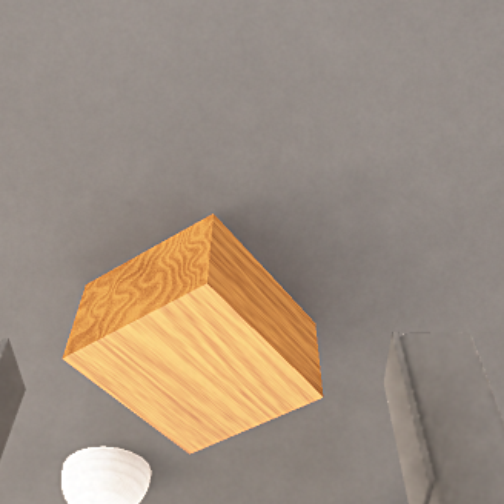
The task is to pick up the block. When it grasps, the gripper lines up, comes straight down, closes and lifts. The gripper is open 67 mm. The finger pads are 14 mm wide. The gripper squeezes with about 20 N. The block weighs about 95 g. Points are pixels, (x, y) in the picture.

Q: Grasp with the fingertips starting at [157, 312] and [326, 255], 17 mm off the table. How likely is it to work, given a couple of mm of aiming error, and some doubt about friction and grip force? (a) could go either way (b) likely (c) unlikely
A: c
